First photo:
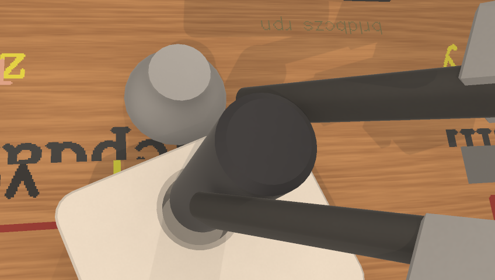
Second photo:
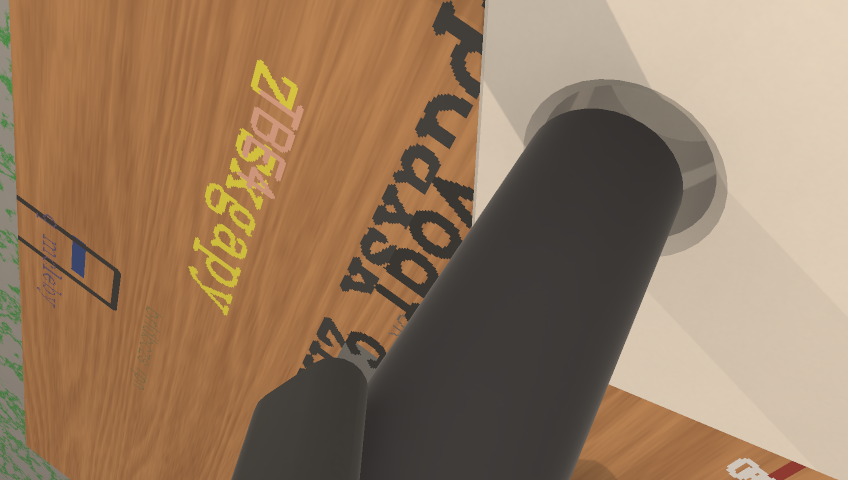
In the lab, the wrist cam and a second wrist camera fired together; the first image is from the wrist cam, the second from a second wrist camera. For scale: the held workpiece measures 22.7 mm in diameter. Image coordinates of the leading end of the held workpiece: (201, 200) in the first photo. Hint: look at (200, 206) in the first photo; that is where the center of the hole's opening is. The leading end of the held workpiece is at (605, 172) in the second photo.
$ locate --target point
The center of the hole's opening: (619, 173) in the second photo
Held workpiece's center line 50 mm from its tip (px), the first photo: (235, 171)
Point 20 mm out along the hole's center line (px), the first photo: (206, 194)
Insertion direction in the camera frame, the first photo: [-0.18, 0.31, 0.93]
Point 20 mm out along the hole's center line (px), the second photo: (566, 258)
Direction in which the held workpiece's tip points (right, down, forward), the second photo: [0.42, -0.58, 0.70]
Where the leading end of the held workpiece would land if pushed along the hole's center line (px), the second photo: (610, 164)
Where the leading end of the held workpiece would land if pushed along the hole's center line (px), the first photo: (200, 201)
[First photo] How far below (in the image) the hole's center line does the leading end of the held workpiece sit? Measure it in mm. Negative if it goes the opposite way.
-1.9
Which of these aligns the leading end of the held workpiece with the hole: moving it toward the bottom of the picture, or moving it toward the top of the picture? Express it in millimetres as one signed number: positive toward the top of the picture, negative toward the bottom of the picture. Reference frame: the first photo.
-1.9
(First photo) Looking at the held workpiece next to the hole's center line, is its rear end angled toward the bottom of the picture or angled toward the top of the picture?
Down
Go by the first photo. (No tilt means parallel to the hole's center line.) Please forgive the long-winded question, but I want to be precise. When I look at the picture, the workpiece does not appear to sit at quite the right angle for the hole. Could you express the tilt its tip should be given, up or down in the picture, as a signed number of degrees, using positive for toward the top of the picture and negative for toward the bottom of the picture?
-2°
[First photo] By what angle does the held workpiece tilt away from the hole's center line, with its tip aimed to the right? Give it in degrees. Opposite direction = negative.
-4
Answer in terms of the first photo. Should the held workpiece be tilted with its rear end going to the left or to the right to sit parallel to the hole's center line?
Left
